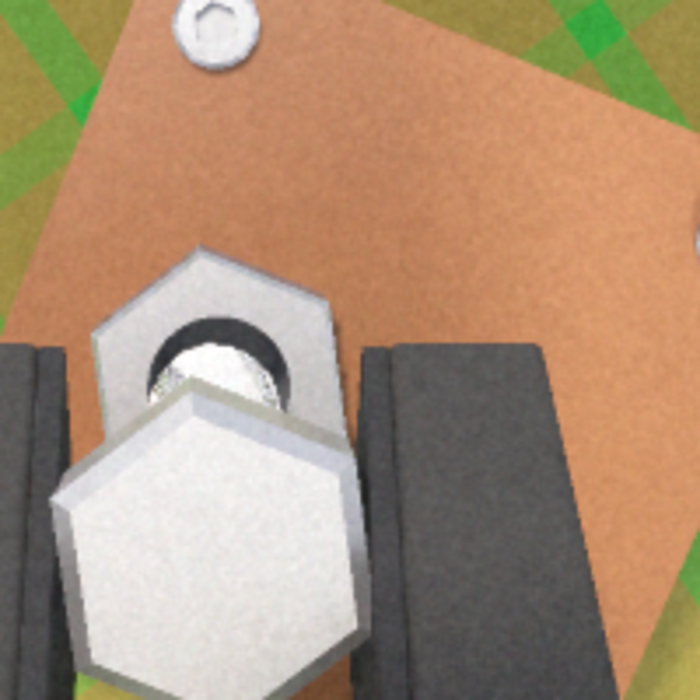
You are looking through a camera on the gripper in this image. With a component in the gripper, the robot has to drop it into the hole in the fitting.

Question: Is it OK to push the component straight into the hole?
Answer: Yes. It's lined up and straight, so guide it straight in.
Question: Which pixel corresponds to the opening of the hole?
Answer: (219, 387)
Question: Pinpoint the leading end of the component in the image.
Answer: (214, 407)
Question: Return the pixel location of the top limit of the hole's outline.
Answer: (219, 316)
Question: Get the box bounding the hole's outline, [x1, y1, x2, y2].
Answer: [147, 316, 290, 458]
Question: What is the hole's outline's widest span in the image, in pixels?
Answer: 143
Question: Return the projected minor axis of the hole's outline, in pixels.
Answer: 141
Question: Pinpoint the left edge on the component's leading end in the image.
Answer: (151, 407)
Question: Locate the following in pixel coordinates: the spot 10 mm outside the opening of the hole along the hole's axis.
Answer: (219, 406)
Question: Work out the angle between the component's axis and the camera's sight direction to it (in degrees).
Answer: 7
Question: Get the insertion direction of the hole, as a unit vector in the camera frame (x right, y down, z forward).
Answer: [0.00, -0.14, 0.99]
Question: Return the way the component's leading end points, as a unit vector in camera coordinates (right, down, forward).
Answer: [0.00, -0.14, 0.99]
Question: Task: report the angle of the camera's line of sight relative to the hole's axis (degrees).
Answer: 7
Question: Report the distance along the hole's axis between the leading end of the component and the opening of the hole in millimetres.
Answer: Unclear from nearly end-on: roughly 0 to 14 mm. A side view would help.
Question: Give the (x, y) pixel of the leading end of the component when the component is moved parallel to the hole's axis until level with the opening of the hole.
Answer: (214, 391)
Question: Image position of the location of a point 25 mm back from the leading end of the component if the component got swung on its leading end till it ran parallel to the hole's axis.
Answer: (214, 466)
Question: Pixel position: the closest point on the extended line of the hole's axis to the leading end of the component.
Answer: (219, 403)
